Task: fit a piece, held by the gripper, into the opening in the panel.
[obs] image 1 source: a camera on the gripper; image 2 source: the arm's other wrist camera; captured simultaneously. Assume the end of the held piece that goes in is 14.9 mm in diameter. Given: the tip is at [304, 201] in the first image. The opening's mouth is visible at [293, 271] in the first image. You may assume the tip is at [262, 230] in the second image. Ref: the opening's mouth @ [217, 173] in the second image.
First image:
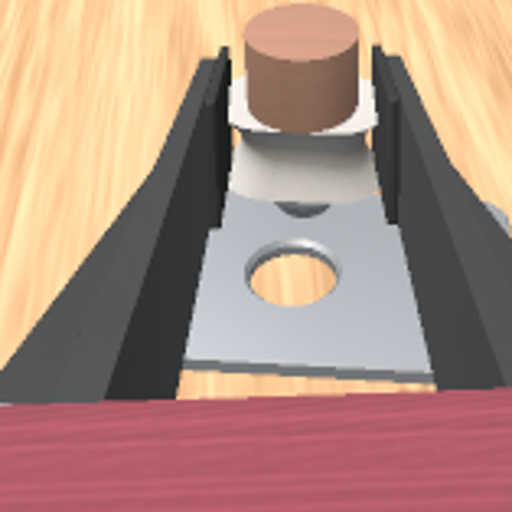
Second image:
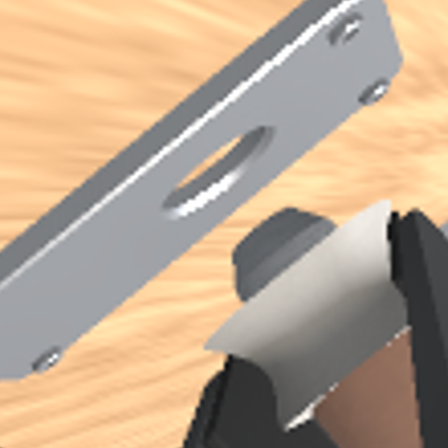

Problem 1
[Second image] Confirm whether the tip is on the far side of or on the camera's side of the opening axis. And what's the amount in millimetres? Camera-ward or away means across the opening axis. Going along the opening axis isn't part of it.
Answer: far side, 11.6 mm
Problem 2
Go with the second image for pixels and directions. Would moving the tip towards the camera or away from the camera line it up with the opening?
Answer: towards
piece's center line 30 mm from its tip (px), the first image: [302, 55]
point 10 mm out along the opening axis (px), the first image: [291, 226]
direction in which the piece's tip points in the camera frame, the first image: [-0.02, 0.83, 0.56]
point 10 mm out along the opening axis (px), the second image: [271, 240]
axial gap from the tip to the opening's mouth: 6.3 mm
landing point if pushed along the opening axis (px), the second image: [230, 191]
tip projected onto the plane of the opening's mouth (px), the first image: [305, 228]
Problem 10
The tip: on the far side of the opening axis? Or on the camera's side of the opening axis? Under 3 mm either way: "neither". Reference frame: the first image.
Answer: far side
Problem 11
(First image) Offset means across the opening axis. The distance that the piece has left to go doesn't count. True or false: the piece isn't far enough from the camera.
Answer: False
